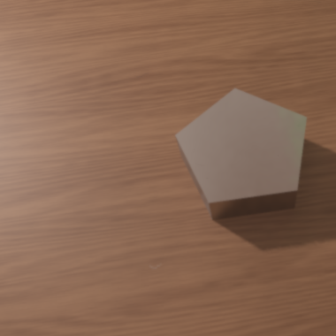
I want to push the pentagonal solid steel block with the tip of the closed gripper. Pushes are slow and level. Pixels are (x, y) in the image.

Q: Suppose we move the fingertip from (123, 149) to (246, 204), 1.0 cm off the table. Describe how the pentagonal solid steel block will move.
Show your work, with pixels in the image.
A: In the image, it goes mostly right.
The center of mass is at (245, 154).
The push's line passes below the center of mass.
Pushing right, below the center of mass, turns it counterclockwise.
Answer: It slides, and turns counterclockwise by about 40° (seen from above).
